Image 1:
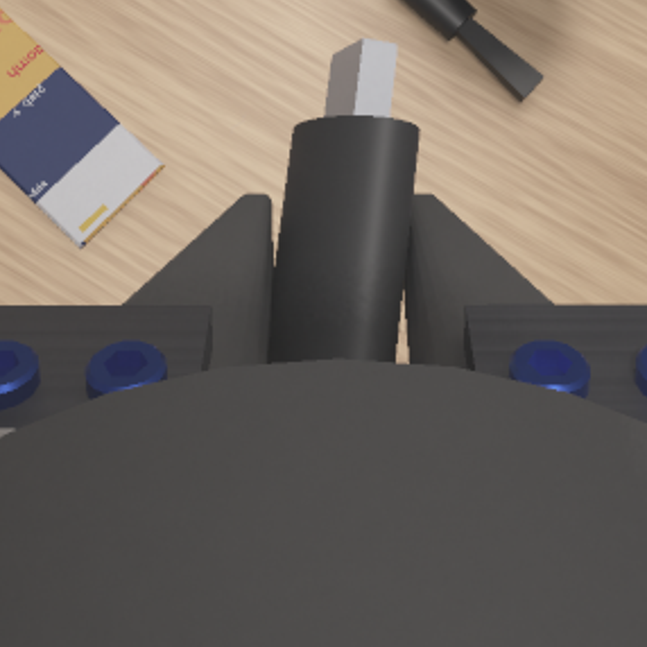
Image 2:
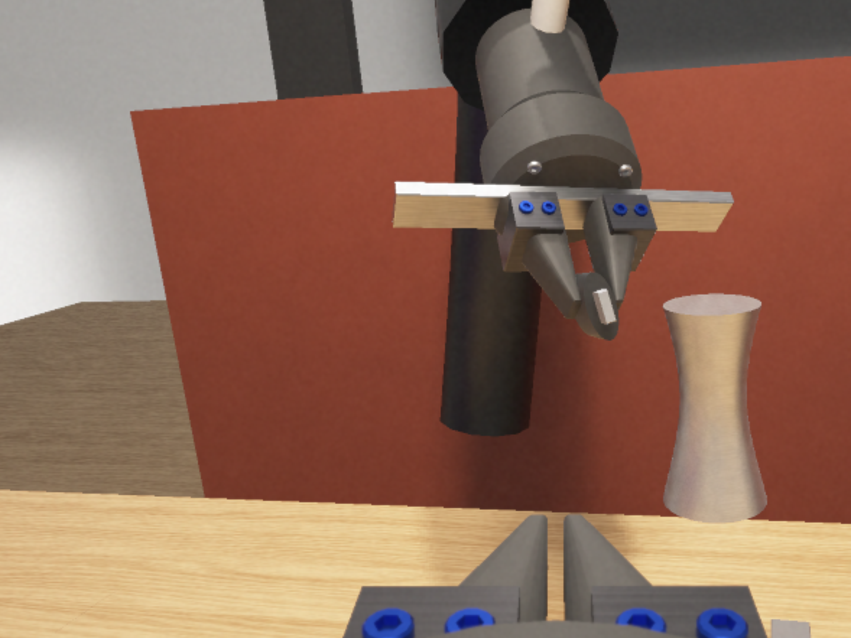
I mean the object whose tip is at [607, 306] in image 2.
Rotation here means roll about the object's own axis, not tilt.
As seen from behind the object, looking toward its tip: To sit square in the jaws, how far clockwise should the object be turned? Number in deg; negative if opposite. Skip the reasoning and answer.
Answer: -16

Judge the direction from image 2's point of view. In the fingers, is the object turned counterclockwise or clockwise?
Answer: Counterclockwise
